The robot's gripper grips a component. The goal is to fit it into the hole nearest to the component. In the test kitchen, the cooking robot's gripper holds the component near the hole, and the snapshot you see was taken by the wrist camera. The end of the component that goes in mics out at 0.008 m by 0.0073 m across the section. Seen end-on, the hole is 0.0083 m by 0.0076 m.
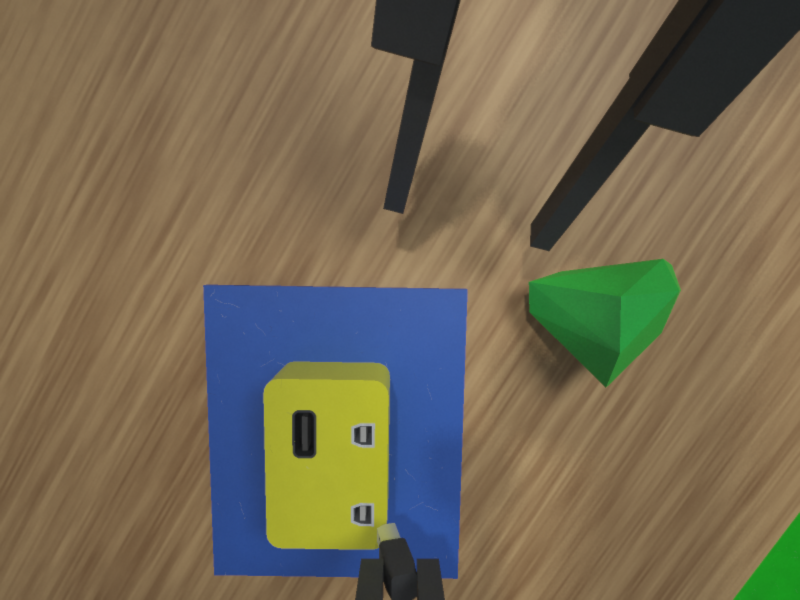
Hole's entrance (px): [362, 514]
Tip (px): [385, 533]
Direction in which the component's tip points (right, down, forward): [-0.24, -0.11, 0.97]
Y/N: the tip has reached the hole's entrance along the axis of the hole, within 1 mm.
No
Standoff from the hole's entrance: 9.8 mm
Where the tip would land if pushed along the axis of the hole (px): [386, 518]
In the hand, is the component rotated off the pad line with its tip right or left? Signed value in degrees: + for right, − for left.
-13.8
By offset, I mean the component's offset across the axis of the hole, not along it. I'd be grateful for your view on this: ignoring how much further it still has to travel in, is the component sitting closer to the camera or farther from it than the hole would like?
farther
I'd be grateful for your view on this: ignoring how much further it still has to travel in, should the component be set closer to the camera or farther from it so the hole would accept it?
closer
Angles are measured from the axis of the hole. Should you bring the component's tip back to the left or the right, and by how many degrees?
The right, 13.7°
